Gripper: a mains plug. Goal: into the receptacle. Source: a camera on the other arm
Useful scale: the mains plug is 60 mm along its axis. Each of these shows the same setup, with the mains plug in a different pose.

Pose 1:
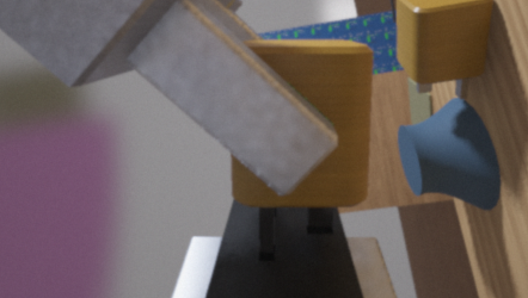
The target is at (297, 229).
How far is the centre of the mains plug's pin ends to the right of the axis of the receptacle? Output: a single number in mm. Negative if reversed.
0.0

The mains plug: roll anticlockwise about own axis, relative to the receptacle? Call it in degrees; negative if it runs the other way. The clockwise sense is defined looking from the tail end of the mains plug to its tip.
0

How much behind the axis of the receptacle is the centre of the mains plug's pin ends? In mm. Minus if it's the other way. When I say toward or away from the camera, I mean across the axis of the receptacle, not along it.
0.0

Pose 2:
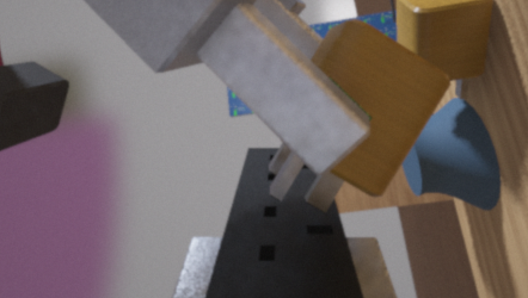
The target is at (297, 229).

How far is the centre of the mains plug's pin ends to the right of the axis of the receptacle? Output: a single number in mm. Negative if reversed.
-0.4

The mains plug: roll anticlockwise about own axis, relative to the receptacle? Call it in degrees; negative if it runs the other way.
+2

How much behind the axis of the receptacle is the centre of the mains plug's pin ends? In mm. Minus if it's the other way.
+7.7

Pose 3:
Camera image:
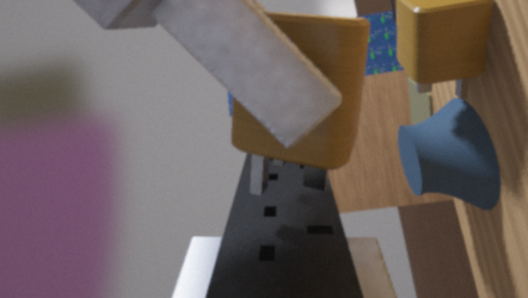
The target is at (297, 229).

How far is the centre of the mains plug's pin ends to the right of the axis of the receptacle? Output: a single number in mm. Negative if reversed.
-1.0

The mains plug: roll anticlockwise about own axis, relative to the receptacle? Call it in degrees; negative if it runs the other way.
-19

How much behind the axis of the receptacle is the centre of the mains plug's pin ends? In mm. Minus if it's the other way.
+12.0

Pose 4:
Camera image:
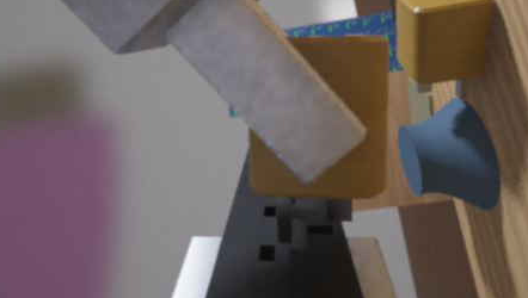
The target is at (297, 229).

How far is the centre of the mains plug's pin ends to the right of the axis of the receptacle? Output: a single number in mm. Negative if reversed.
+6.3

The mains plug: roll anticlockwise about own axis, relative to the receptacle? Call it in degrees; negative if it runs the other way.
-4

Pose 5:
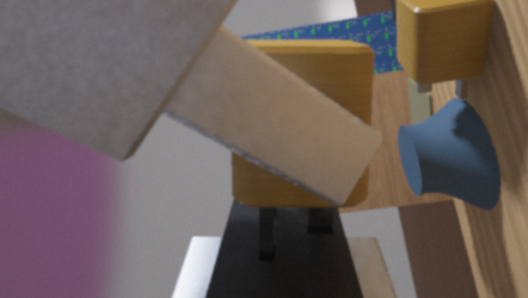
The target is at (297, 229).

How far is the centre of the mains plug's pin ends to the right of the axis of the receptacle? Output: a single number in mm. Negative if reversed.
0.0

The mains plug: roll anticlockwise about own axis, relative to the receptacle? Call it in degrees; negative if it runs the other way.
0

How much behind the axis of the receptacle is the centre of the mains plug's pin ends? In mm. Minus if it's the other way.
0.0

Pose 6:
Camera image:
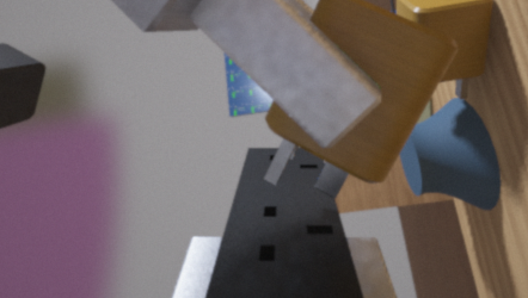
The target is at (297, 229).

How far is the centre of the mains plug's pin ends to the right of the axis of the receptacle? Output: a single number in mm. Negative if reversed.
+2.5

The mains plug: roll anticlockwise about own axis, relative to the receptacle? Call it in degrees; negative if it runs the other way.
-15

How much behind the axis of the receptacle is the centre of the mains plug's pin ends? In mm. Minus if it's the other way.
+5.1

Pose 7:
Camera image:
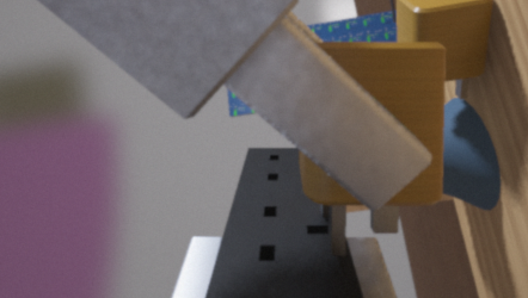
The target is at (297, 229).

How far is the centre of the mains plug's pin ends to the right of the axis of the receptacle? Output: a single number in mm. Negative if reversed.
+20.6

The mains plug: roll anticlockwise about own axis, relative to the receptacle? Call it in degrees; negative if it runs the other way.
0

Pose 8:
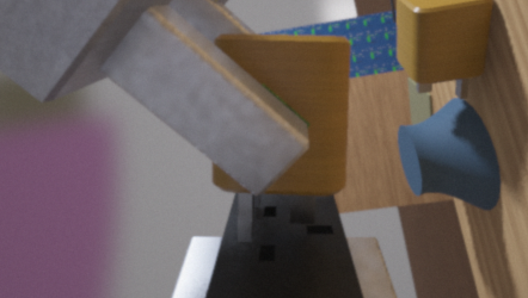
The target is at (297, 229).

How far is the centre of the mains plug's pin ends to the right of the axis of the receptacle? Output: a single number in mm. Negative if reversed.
-6.0

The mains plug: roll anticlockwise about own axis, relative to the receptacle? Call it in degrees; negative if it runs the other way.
-2

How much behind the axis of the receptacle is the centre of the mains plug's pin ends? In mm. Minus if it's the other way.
-0.3
